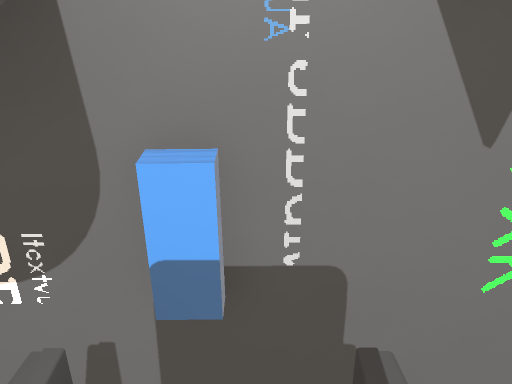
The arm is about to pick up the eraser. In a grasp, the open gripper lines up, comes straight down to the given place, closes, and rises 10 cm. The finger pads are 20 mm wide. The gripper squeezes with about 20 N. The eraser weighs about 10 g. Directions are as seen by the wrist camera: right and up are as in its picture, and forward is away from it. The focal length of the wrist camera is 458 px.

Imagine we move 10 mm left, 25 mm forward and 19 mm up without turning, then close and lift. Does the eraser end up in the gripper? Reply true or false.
true

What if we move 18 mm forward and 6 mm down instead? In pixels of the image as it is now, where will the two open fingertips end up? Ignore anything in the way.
[96, 377] and [339, 377]

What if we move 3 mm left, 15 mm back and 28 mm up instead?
[33, 286] and [351, 286]

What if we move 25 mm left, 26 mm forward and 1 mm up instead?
[27, 343] and [256, 343]

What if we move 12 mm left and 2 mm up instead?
[27, 371] and [306, 371]
